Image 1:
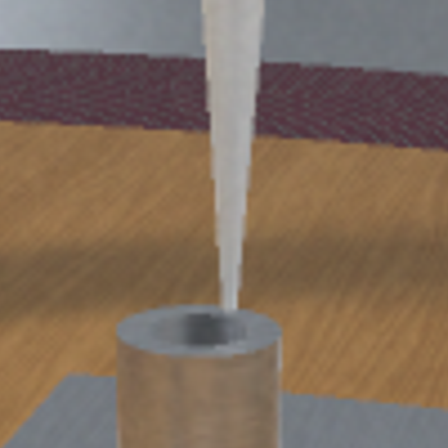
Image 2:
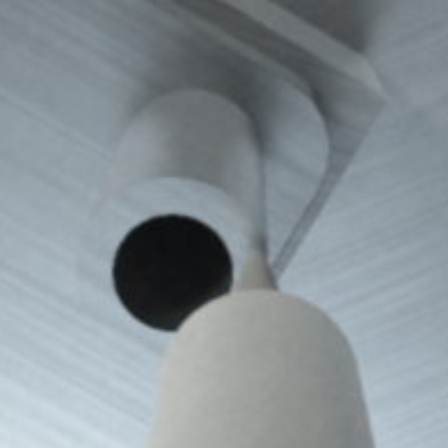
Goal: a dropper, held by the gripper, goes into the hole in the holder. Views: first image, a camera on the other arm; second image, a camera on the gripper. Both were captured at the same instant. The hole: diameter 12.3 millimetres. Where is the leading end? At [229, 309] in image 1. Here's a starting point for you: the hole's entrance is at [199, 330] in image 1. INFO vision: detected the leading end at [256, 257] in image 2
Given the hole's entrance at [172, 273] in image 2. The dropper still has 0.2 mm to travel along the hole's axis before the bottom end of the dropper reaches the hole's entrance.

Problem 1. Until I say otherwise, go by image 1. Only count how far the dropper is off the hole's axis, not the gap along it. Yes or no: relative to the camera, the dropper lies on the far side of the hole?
Yes
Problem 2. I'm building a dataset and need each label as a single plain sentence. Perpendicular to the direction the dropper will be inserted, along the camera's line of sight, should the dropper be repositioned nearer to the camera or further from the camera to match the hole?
It should be repositioned nearer to the camera.
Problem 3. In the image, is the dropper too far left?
No
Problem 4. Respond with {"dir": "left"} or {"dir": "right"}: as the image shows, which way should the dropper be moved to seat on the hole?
{"dir": "left"}
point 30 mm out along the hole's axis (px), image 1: [200, 88]
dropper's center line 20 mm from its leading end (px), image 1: [231, 153]
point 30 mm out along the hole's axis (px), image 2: [160, 345]
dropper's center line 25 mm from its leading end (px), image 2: [257, 313]
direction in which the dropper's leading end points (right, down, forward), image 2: [0.00, -0.22, 0.98]
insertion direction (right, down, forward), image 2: [0.00, -0.22, 0.98]
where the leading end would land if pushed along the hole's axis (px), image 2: [256, 256]
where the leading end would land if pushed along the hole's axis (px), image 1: [229, 310]
